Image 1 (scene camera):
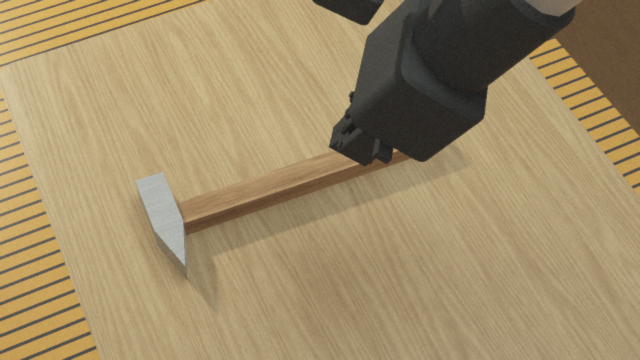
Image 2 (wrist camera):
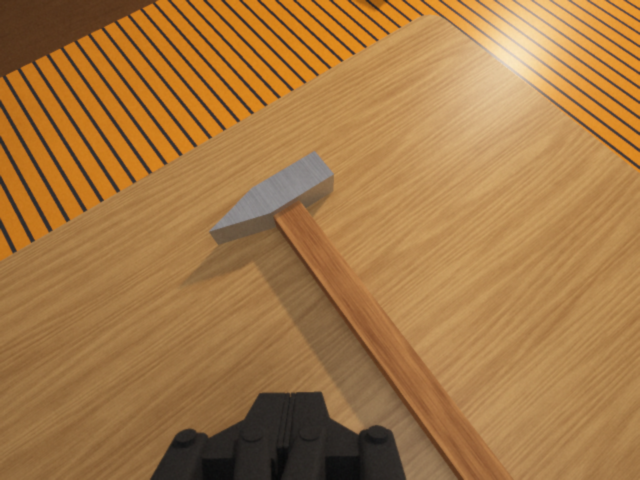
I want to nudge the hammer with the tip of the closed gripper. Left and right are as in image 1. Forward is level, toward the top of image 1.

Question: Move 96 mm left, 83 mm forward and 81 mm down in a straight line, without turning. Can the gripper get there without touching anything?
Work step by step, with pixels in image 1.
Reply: Path of the gripper's tip: [342, 142] to [215, 122]
Height above the table: 117 mm to 36 mm
Nothing is in the way.
Answer: Yes.
